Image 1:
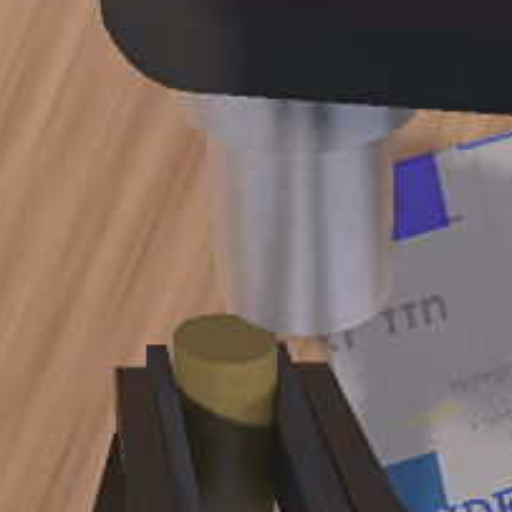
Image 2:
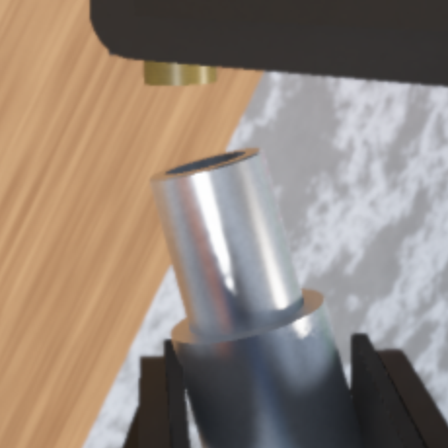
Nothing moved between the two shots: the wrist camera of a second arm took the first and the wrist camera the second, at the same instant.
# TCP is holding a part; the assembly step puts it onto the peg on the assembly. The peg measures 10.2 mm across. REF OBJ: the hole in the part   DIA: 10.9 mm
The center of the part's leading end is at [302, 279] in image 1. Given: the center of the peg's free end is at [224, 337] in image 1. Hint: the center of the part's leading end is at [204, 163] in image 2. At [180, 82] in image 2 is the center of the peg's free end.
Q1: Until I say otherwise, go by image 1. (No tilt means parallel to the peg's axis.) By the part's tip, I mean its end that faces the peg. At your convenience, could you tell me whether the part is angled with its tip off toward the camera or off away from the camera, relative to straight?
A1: Away

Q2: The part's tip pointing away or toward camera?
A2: away

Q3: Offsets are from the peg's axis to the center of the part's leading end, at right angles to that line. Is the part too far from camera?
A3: No

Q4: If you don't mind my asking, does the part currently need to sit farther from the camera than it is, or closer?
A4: farther

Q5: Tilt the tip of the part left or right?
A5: Left

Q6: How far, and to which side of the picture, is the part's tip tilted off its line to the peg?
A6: 3° to the right

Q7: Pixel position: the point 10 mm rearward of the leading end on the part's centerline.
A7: [299, 189]

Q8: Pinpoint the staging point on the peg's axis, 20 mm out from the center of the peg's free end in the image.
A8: [225, 147]

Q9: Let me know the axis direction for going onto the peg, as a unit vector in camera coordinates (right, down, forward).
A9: [0.05, 0.95, 0.29]

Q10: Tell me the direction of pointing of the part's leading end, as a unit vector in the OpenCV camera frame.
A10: [0.15, 0.86, 0.49]

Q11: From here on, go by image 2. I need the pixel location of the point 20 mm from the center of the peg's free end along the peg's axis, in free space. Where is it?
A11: [184, 223]

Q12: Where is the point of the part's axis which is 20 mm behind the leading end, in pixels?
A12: [244, 309]

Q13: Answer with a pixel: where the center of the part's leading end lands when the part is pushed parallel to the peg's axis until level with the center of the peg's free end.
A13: [202, 87]

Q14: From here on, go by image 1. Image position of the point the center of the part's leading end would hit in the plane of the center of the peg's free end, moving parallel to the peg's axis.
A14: [300, 377]

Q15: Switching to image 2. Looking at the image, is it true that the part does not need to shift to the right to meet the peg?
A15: Yes

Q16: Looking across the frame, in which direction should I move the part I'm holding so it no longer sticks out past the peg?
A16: To the left.

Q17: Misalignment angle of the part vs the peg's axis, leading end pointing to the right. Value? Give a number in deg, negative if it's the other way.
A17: -13
